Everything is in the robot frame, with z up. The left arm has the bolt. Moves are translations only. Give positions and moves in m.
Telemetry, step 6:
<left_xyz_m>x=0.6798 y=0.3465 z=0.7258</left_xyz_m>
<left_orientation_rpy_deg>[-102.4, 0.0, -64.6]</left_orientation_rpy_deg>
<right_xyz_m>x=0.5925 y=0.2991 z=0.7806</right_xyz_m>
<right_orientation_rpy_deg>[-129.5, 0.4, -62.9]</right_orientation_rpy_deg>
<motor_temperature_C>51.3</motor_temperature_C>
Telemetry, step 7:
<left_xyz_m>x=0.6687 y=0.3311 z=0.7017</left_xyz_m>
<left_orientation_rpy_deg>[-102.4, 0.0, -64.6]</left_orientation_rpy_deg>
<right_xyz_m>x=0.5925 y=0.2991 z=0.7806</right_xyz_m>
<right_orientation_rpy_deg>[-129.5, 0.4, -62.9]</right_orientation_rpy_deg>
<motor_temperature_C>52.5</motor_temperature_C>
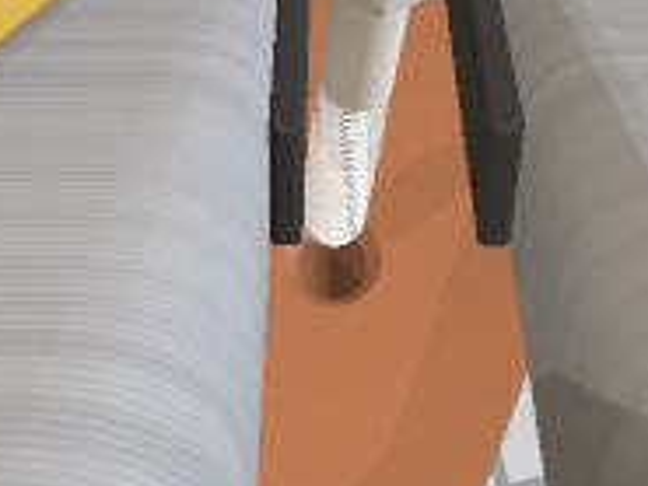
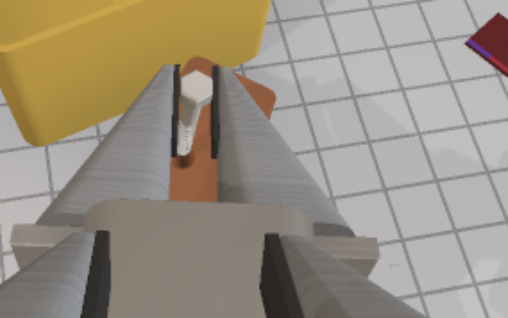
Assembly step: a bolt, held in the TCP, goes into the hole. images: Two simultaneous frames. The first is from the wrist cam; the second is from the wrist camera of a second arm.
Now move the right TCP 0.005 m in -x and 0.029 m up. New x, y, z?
x=0.5875 y=0.2991 z=0.8096

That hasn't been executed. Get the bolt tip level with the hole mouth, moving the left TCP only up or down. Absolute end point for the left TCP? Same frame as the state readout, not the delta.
x=0.6687 y=0.3311 z=0.6944

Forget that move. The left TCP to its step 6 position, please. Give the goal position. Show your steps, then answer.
Now at x=0.6687 y=0.3311 z=0.7017
Move by x=0.0111 y=0.0154 z=0.0241
x: 0.6687 + 0.0111 = 0.6798
y: 0.3311 + 0.0154 = 0.3465
z: 0.7017 + 0.0241 = 0.7258
Answer: x=0.6798 y=0.3465 z=0.7258
